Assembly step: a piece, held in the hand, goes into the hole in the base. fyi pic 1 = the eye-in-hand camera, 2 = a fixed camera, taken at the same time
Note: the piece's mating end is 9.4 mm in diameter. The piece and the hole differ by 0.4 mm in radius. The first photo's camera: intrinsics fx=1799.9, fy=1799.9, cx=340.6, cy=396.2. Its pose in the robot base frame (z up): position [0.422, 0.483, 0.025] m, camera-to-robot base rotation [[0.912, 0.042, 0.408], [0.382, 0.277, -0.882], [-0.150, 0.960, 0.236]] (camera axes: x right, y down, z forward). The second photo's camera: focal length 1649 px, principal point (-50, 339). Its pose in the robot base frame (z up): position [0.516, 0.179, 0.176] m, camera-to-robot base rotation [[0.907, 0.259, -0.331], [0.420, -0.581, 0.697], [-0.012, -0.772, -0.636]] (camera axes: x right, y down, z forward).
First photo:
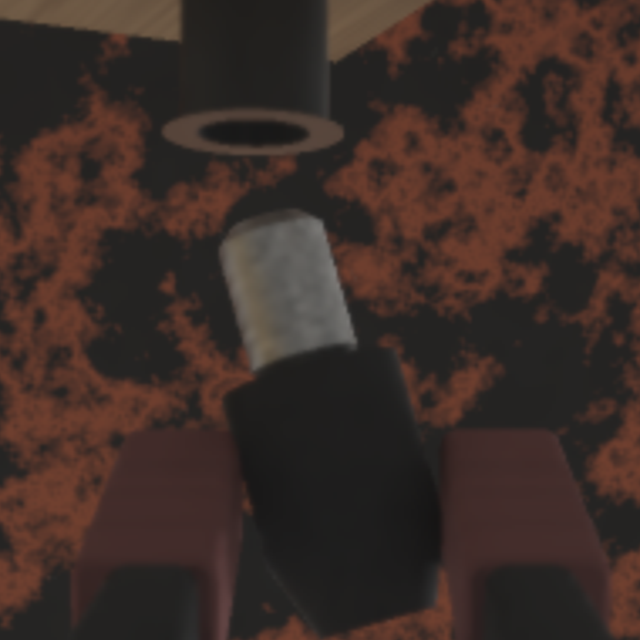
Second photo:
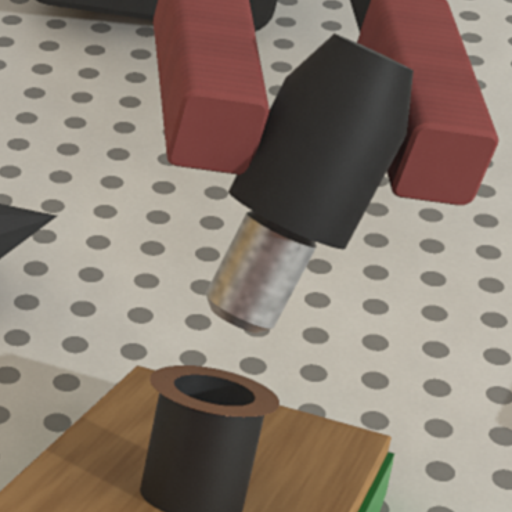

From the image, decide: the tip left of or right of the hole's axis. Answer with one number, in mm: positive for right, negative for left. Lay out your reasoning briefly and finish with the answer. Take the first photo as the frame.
Tip at (265, 222), hole at (253, 133)
Gap along the axis ≈ 8.6 mm
Pushed straight in, it lands at (266, 126)
Its miss has a component of 12.8 px right
Scale that way ≈ 11.3 px/mm
Offset = 12.8 / 11.3 = 1.1 mm
Answer: +1.1
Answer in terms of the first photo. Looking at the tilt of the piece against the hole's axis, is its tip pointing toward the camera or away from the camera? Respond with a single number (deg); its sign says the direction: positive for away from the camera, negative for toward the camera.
+2
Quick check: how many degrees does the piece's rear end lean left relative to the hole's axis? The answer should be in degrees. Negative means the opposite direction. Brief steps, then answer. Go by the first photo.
Tip at (265, 222)
30 mm back along its center line: (358, 553)
If it were straight, that would be at (264, 567)
The difference has a component of 94.1 px right
At about 11.69 px/mm, that's 94.1 / 11.69 = 8.0 mm
Its rear end leans asin(8.0 / 30) = 15° that way, so its tip points left
Answer: -15
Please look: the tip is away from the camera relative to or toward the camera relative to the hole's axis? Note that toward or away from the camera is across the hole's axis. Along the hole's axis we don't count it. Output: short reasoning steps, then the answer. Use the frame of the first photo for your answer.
The first photo: tip at (265, 222), hole at (253, 133)
The second photo: tip at (234, 319), hole at (214, 390)
Let g be the gap along the axis, d the offset away from the first photo's camera, and s the offset to the right in the first photo
s ≈ 1.1 mm
In the first photo it looks 7.7 mm out along the axis: 0.97 g + 0.25 d = 7.7
In the second photo it looks 9.0 mm out along the axis: 0.94 g - 0.33 d + 0.06 s = 9.0
Solving: g = 8.6 mm, d = -2.6 mm
Answer: toward
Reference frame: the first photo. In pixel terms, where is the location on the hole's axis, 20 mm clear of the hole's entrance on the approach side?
(252, 355)
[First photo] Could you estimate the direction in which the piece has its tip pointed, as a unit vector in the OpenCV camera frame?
[-0.27, -0.95, 0.13]
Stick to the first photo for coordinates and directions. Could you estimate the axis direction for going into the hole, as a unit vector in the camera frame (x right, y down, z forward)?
[0.00, -0.99, 0.10]
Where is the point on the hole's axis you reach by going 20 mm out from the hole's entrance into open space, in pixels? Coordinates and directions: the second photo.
(247, 236)
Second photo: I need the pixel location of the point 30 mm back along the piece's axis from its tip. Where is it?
(349, 99)
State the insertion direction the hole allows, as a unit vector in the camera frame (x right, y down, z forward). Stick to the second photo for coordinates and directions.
[-0.14, 0.93, 0.34]
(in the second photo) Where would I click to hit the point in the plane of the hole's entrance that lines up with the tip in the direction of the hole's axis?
(220, 384)
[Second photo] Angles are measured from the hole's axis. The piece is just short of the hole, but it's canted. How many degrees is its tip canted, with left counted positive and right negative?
+15°
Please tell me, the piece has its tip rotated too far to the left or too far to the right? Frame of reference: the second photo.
Too far to the left.
